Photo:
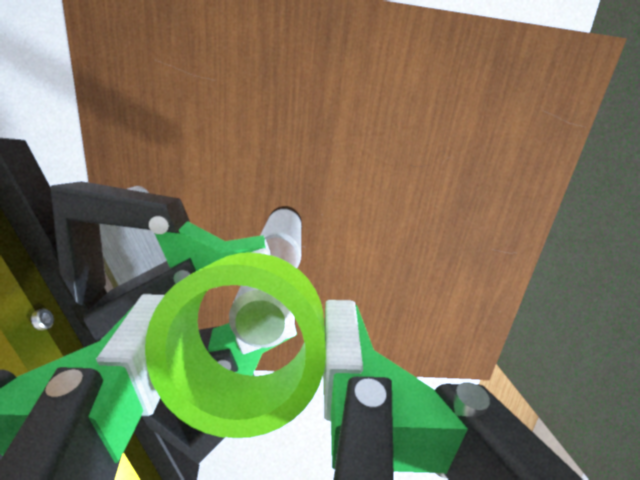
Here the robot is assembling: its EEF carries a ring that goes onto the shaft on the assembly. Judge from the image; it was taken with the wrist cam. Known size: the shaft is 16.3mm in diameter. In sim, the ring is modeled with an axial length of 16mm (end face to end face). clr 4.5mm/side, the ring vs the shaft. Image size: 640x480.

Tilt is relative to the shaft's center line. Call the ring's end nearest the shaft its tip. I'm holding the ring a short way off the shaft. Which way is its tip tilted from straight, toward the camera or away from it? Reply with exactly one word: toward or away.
away
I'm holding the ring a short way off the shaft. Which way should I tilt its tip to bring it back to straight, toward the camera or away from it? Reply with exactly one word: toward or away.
toward
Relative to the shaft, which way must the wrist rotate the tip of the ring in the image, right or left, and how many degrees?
Left, 5 degrees
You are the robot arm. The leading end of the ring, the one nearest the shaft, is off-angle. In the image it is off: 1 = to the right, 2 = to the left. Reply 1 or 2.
1
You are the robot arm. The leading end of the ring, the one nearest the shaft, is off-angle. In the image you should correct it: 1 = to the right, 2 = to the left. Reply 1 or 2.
2
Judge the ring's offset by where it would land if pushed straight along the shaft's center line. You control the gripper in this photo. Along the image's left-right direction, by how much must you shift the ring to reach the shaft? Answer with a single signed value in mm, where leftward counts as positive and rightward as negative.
-1.8 mm
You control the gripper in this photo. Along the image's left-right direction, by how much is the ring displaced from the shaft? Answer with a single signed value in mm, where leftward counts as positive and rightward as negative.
+1.8 mm
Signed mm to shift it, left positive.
-1.8 mm
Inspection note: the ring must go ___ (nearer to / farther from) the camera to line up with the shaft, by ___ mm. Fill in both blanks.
Farther from, 2.4 mm
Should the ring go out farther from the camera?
Yes
